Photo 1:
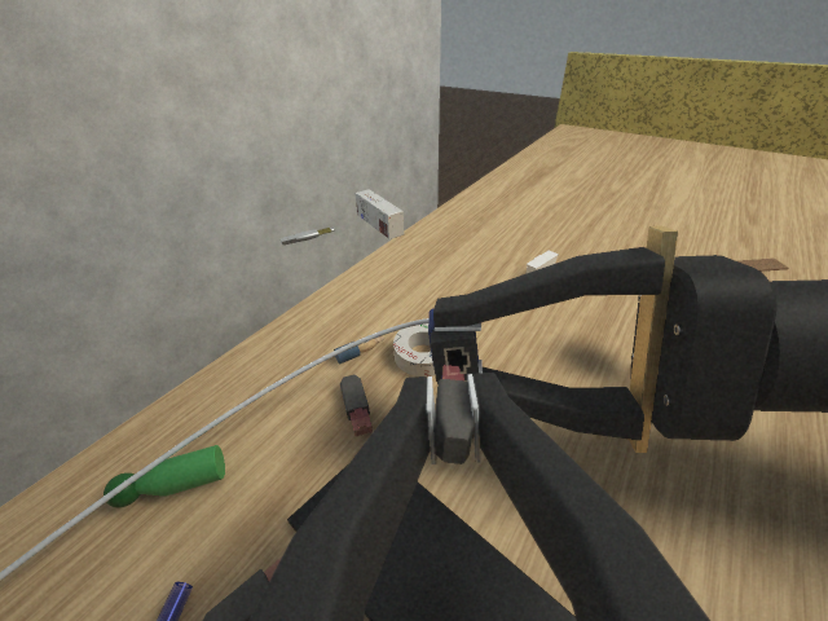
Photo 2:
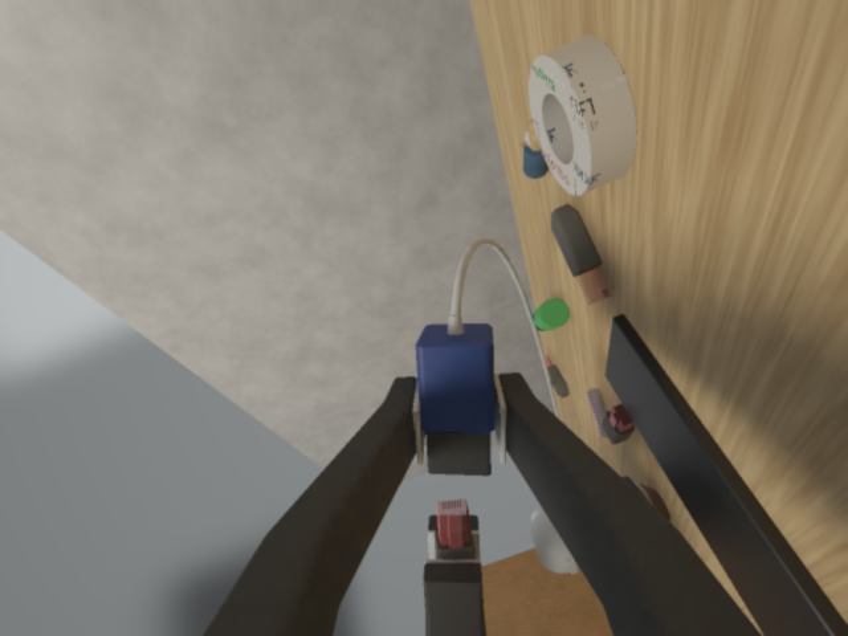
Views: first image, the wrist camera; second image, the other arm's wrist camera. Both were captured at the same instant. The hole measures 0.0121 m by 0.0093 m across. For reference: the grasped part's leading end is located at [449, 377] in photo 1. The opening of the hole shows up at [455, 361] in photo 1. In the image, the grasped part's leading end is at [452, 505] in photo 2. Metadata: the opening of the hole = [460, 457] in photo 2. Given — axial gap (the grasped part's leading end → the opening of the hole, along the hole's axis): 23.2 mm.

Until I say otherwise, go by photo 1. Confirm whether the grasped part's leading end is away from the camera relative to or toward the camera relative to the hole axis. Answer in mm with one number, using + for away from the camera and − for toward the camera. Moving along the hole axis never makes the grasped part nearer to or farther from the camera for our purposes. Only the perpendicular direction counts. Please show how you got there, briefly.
Photo 1: tip at [449, 377], hole at [455, 361]
Photo 2: tip at [452, 505], hole at [460, 457]
Let g be the gap along the axis, d the offset away from photo 1's camera, and s the offset to the right in photo 1
s ≈ -3.1 mm
In photo 1 it looks 6.7 mm out along the axis: 0.44 g + 0.9 d + 0.02 s = 6.7
In photo 2 it looks 17.6 mm out along the axis: 0.84 g + 0.02 d + 0.55 s = 17.6
Solving: g = 23.1 mm, d = -3.8 mm
Answer: -3.8
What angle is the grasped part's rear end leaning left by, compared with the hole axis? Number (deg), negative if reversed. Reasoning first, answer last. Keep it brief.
Tip at [449, 377]
30 mm back along its center line: [452, 418]
If it were straight, that would be at [452, 418]
The difference has a component of 0.0 px left
At about 2.84 px/mm, that's 0.0 / 2.84 = 0.0 mm
Its rear end leans asin(0.0 / 30) = 0° that way
Answer: 0
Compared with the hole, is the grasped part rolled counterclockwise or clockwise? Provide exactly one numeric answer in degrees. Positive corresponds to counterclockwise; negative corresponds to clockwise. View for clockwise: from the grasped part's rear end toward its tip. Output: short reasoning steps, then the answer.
Across its tip, its midline runs from [439, 376] to [460, 378]
Matched to the hole, that would run from [439, 378] to [460, 376]
So it's rolled about 14° clockwise
Answer: -14
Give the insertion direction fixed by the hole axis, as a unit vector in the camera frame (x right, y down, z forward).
[0.05, -0.32, 0.94]
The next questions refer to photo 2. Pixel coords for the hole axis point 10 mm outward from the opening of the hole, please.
[461, 481]
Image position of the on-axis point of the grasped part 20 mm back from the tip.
[454, 548]
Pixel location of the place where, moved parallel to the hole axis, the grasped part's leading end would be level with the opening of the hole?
[450, 452]
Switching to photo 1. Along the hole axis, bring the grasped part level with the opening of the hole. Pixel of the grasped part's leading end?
[448, 354]
